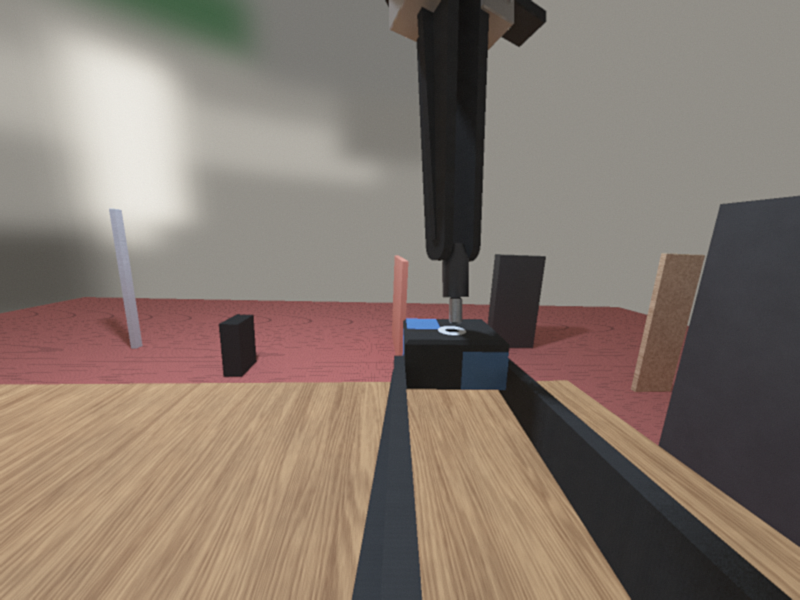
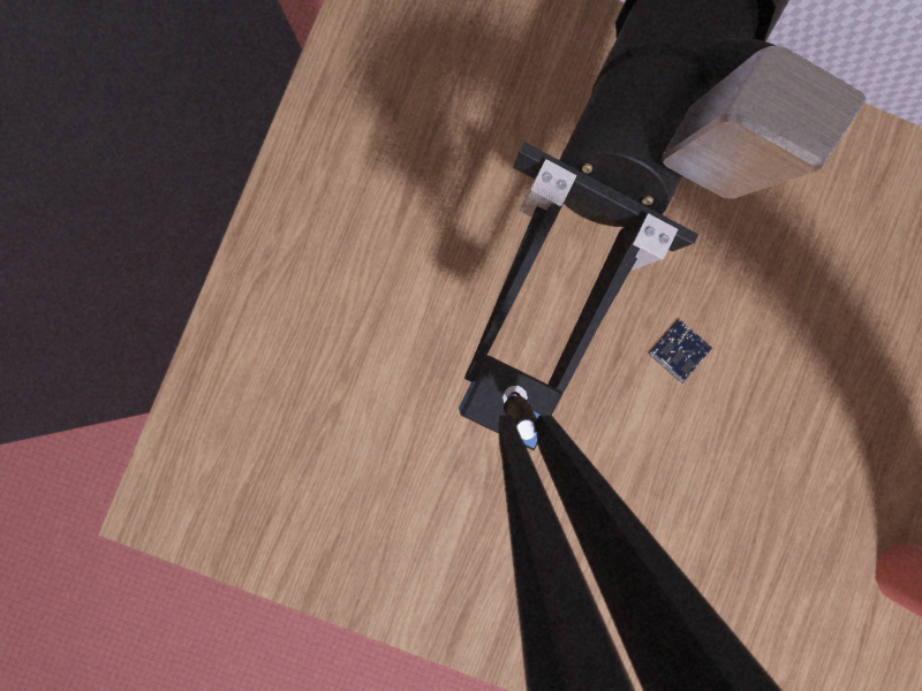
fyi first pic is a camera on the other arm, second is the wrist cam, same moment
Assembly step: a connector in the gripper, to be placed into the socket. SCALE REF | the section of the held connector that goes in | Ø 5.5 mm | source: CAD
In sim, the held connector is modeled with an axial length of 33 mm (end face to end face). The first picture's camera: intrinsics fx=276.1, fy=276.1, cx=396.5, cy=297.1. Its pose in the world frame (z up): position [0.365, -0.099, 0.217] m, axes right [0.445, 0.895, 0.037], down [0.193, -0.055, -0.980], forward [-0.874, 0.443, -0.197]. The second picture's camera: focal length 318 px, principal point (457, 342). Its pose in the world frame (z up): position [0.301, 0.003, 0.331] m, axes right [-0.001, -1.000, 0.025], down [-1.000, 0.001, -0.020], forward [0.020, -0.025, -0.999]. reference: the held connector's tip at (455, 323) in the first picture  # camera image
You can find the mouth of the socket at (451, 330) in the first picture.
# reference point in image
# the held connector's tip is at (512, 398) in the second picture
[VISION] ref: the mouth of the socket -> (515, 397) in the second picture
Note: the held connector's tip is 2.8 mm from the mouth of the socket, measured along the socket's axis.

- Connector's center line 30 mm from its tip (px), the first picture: (455, 251)
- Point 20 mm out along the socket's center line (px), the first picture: (454, 282)
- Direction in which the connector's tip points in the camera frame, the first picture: [0.01, 1.00, 0.01]
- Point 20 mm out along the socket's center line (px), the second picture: (526, 405)
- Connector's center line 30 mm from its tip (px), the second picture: (525, 426)
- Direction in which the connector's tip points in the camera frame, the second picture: [0.02, -0.17, 0.99]
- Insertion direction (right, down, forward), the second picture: [-0.05, 0.01, 1.00]
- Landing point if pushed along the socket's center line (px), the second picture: (511, 397)
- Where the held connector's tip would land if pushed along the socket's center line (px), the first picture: (455, 329)
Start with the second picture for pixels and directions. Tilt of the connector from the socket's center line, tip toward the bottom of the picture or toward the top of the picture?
Up
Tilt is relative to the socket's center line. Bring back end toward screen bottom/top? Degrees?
Toward screen top, 10.2°
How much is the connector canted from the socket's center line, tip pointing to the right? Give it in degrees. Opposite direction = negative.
+3.9
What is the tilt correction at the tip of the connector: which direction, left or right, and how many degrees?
Left, 3.9°
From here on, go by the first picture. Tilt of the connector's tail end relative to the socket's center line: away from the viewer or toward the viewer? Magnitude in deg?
Away, 10.4 deg
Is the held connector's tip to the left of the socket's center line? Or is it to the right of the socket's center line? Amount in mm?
Right, 1.5 mm
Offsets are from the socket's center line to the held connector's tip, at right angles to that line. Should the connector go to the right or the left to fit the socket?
It should go to the left.
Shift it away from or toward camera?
Toward
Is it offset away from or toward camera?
Away
